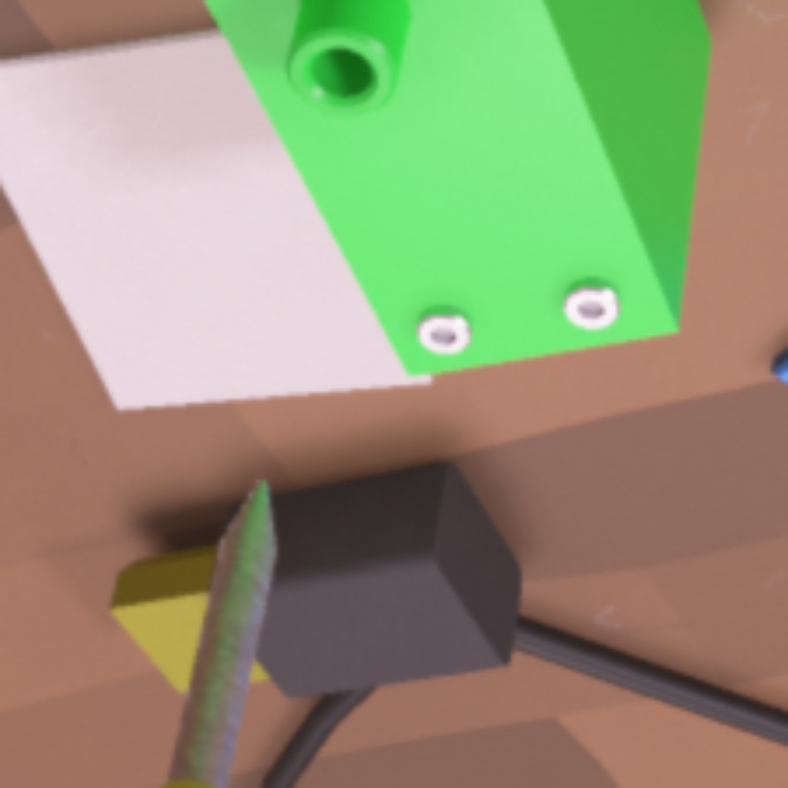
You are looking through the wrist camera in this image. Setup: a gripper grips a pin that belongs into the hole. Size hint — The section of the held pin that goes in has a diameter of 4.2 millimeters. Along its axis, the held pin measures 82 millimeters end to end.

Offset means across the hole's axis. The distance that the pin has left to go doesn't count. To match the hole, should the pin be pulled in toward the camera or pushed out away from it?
Pulled in
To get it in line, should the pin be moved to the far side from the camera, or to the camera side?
To the camera side, 21.9 mm.
